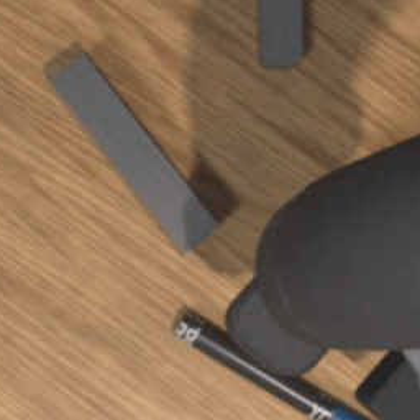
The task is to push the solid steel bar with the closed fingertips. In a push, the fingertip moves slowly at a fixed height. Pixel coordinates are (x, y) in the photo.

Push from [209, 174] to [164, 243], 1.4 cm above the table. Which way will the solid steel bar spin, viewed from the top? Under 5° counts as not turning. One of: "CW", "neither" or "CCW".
CW
